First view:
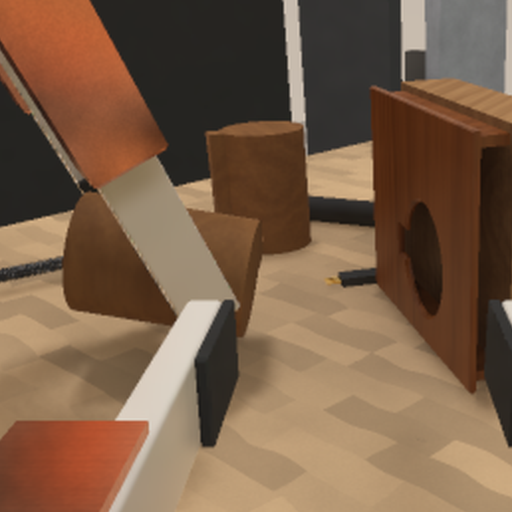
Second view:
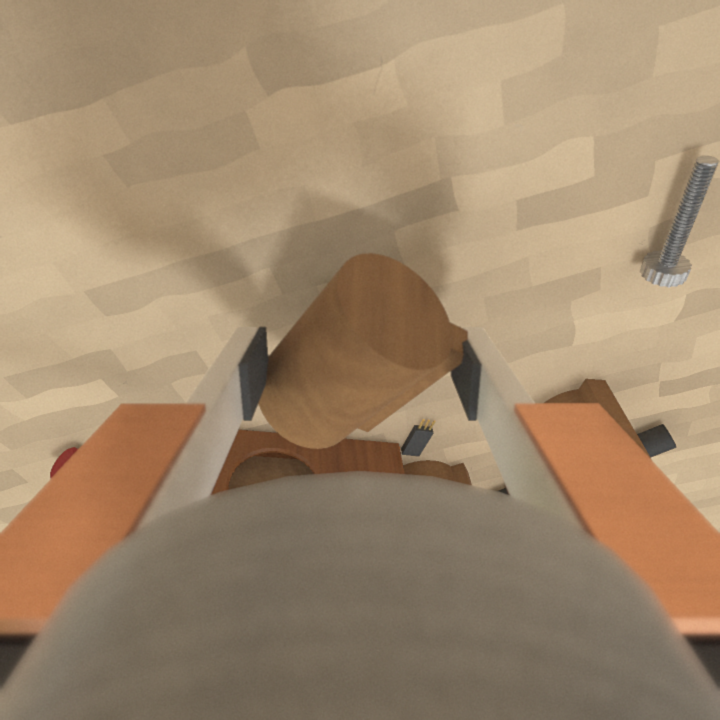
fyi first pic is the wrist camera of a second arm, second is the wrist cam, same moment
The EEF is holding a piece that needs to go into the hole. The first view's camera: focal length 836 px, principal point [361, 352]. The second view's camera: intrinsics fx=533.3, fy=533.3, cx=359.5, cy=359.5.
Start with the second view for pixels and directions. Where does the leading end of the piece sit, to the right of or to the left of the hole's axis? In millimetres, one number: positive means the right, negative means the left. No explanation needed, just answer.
+2

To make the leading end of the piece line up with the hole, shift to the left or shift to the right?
left

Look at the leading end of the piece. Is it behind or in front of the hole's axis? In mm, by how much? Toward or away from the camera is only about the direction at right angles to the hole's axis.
1 mm behind

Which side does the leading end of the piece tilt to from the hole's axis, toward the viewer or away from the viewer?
away

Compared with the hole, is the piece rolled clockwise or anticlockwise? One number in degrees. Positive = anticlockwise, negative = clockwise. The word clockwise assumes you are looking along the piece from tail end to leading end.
-5.5

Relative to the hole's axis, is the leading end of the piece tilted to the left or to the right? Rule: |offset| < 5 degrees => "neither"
left

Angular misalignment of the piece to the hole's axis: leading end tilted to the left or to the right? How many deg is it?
18.4 degrees left
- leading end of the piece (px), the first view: [251, 279]
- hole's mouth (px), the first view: [421, 259]
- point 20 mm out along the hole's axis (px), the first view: [361, 267]
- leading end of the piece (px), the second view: [307, 396]
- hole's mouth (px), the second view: [276, 487]
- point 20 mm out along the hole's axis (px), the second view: [284, 457]
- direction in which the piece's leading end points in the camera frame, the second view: [-0.53, 0.49, 0.69]
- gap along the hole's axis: 54 mm
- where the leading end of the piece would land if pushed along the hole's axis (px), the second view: [281, 487]
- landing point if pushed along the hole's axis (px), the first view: [419, 258]

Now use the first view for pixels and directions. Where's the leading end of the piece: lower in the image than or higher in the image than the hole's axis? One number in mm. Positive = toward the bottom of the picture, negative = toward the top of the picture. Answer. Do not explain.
-1
